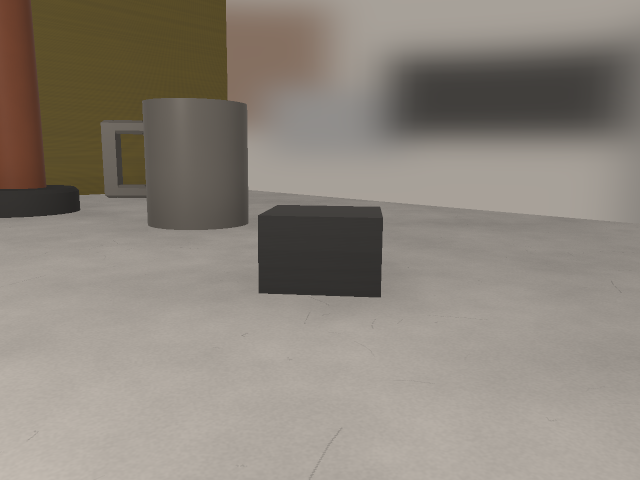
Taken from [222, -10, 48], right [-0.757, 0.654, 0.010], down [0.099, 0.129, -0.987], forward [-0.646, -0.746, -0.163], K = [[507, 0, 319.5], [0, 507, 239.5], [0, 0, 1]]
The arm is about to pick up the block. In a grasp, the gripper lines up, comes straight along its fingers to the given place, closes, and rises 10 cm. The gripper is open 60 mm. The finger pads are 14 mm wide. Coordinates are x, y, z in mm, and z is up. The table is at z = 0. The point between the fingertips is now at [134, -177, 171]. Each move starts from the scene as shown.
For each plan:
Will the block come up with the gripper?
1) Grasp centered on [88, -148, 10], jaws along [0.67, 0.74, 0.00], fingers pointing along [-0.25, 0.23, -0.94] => Yes.
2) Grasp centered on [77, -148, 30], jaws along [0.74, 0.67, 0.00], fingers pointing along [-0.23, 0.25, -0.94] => No.
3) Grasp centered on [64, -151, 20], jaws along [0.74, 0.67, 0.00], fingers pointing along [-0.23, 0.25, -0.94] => No.
